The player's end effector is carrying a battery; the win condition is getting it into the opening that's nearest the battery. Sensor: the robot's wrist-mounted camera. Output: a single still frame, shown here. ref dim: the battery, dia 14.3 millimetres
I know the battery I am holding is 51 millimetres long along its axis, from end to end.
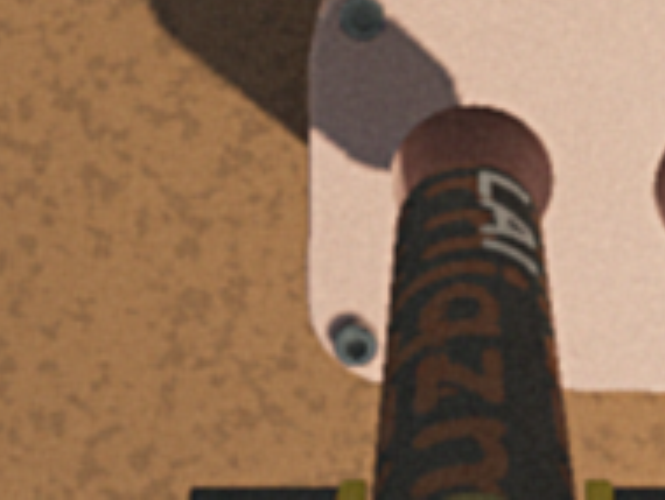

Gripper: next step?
It's lined up and straight, so slide it straight in.
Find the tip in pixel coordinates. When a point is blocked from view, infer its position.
(468, 231)
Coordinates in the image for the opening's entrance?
(472, 181)
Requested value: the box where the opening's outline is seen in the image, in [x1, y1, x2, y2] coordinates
[391, 104, 553, 256]
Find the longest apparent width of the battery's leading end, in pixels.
148
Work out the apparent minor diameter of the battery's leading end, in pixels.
138
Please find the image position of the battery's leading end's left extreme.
(394, 232)
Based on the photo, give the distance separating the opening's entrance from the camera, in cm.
13.4 cm
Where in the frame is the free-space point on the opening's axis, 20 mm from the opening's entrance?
(474, 308)
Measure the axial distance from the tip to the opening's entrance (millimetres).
10.0
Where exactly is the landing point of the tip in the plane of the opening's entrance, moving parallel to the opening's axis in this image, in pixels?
(468, 173)
